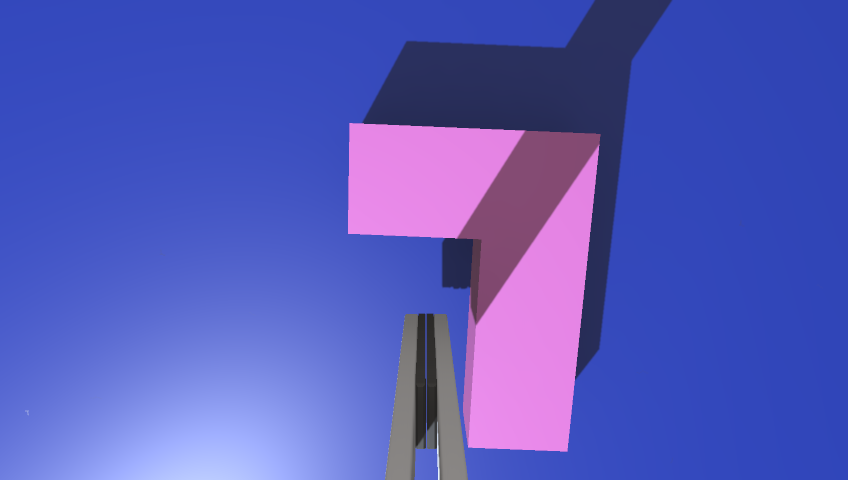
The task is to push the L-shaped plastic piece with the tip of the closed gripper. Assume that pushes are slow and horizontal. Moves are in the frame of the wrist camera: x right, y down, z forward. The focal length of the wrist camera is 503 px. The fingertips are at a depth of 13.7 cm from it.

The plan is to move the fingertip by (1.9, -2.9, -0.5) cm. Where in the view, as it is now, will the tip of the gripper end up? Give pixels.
(496, 232)

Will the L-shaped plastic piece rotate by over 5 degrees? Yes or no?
No

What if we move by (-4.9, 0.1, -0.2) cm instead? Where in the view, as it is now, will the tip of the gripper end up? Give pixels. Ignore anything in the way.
(242, 342)
